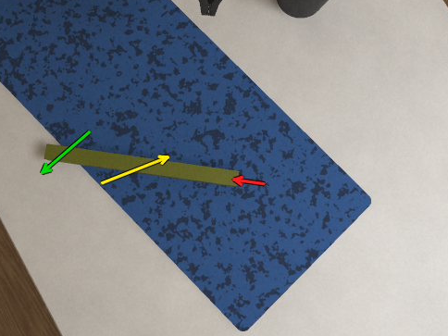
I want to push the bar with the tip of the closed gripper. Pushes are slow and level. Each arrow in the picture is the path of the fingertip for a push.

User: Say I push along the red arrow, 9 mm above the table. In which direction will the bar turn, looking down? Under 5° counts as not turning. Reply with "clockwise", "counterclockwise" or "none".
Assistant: none

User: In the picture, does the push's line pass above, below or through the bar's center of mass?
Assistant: Through it

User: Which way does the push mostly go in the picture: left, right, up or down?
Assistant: left
